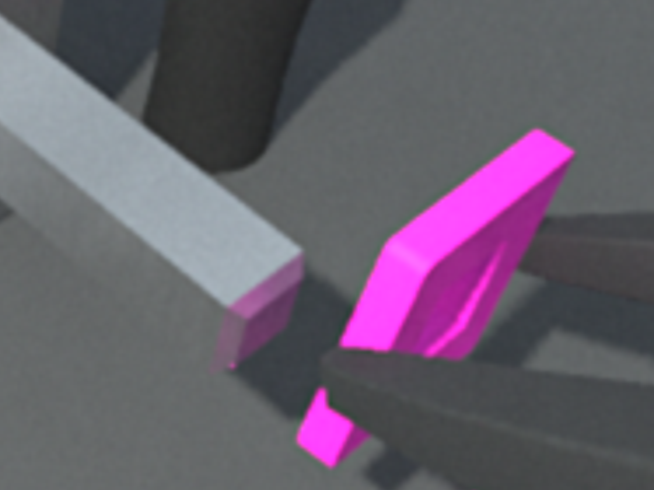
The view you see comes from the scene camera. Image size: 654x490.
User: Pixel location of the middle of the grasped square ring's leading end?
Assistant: x=416, y=286
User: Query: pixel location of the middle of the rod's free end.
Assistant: x=267, y=322
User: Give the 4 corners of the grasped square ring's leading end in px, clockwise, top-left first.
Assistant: x=387, y=241, x=540, y=125, x=440, y=324, x=293, y=446
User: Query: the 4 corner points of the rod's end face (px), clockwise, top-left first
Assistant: x=247, y=318, x=301, y=277, x=285, y=326, x=233, y=367
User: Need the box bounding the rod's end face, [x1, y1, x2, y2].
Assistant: [233, 277, 301, 367]
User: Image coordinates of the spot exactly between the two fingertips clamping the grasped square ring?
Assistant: x=427, y=304
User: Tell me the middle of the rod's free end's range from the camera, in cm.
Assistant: 23.0 cm
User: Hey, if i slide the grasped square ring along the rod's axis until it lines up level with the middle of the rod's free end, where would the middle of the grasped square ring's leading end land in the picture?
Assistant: x=363, y=246
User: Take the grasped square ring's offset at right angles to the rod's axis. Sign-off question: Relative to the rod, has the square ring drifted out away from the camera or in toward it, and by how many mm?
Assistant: Out away from the camera, 9.9 mm
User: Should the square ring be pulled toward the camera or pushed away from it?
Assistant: pulled
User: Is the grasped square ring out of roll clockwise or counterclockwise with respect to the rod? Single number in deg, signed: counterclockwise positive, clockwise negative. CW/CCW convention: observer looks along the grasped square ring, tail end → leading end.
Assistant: -10
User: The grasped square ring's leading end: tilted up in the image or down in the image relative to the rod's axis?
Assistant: Down
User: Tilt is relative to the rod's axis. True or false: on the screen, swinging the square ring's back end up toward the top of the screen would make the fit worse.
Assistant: True
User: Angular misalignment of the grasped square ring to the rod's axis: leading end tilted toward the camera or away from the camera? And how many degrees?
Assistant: Toward, 2°
